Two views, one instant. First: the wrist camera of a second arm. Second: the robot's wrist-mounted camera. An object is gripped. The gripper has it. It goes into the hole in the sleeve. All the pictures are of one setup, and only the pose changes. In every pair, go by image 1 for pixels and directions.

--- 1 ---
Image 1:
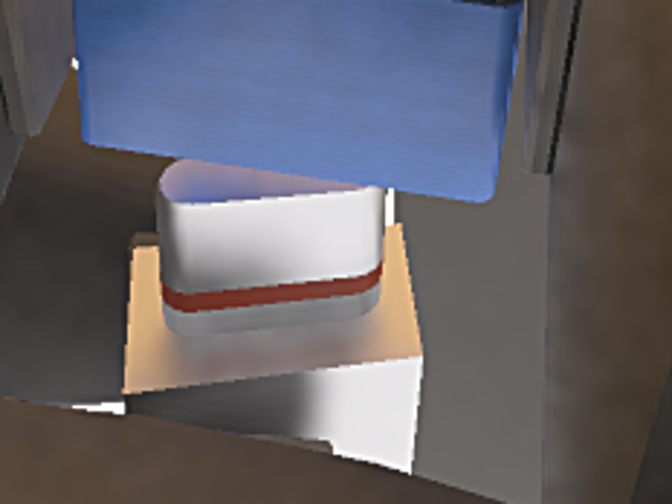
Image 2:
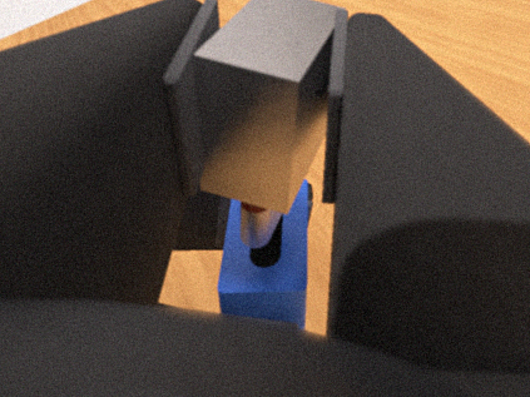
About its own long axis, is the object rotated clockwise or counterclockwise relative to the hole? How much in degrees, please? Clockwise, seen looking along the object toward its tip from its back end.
clockwise, 18°
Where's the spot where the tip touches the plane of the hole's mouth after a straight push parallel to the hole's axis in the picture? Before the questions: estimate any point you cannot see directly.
(276, 89)

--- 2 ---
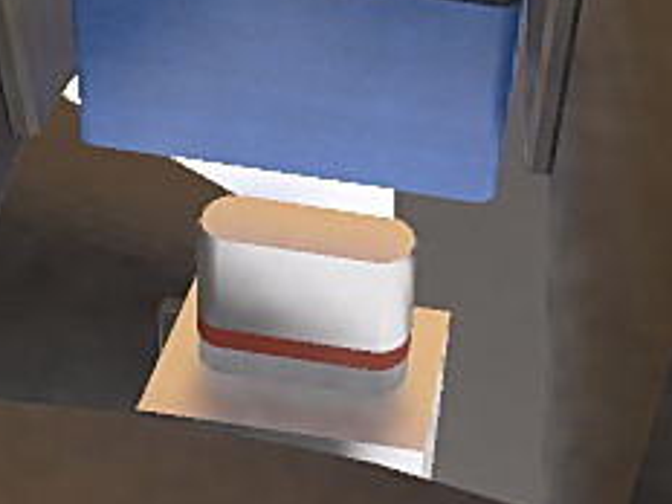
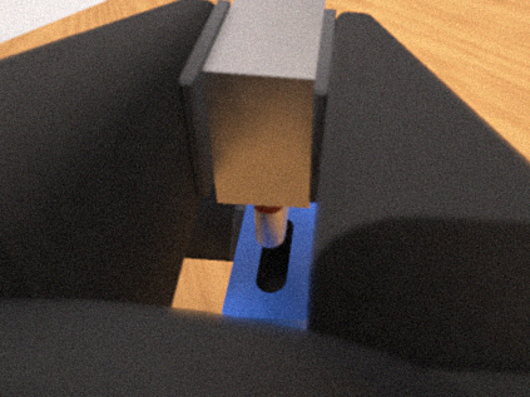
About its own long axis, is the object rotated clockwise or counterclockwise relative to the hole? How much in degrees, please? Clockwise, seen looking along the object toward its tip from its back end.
0°
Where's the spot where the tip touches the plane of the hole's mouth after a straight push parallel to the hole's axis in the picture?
(313, 99)

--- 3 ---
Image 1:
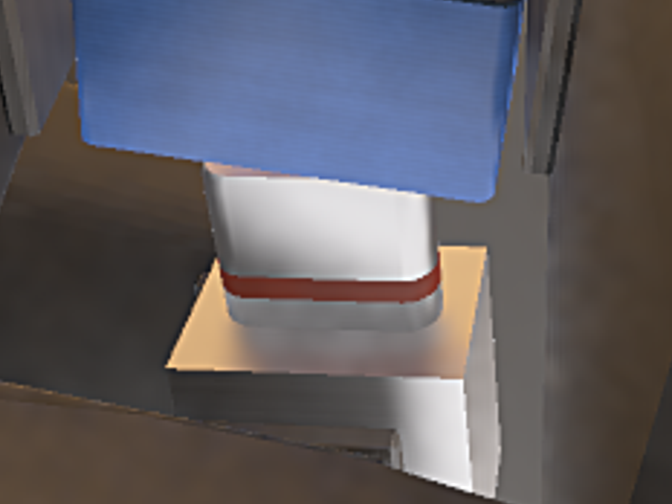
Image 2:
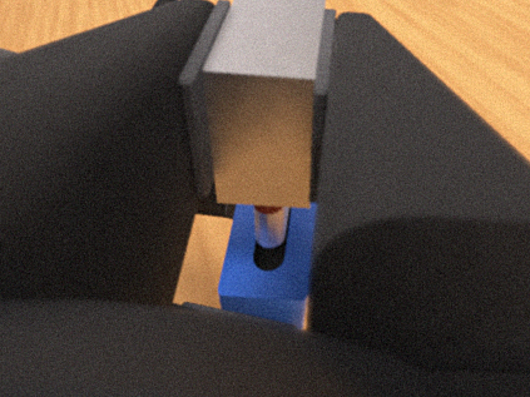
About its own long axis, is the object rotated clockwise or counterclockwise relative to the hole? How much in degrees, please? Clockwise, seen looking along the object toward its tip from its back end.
0°
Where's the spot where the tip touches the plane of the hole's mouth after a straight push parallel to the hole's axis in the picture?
(317, 98)

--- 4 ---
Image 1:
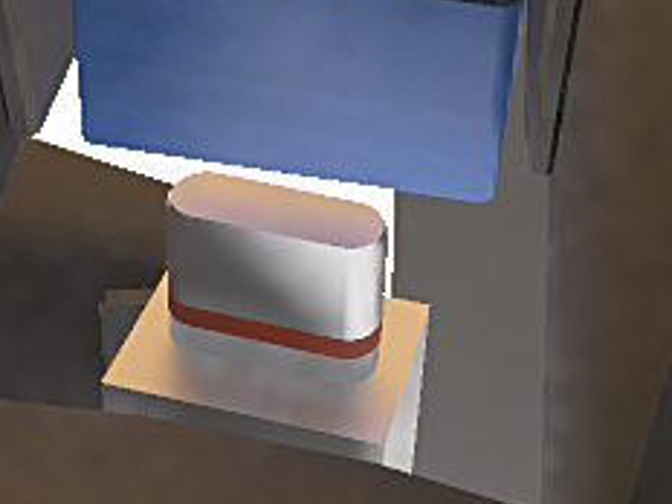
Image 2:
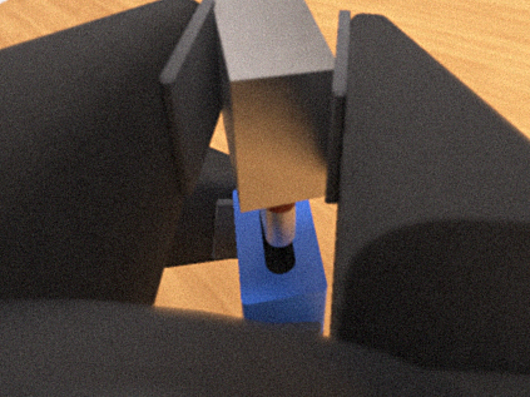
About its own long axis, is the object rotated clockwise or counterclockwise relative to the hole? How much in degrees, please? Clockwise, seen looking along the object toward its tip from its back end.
counterclockwise, 5°
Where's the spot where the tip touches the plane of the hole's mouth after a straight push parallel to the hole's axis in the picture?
(280, 101)

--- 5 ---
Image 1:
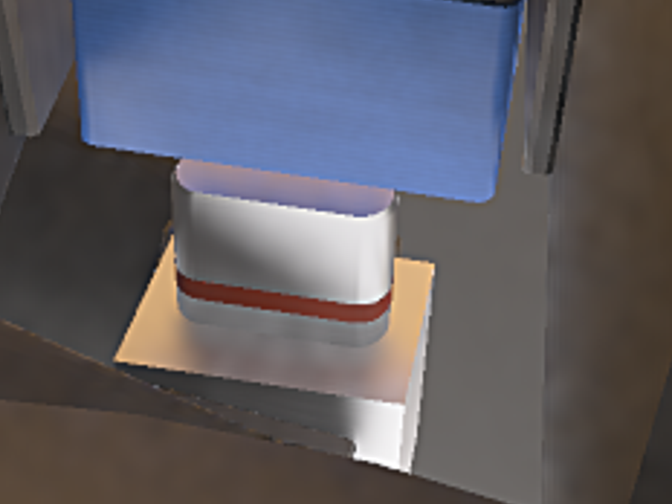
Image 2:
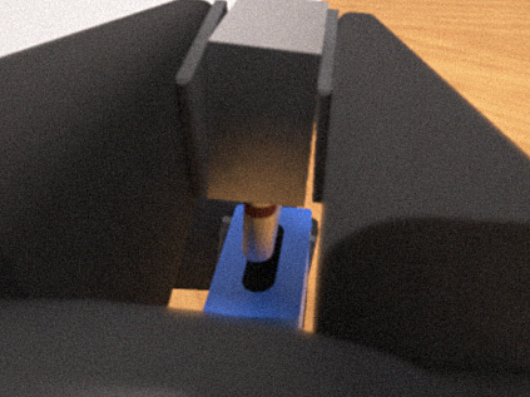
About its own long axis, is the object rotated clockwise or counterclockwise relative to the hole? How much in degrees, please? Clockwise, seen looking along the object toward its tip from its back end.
0°
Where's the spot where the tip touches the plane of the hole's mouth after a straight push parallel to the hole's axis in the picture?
(288, 94)
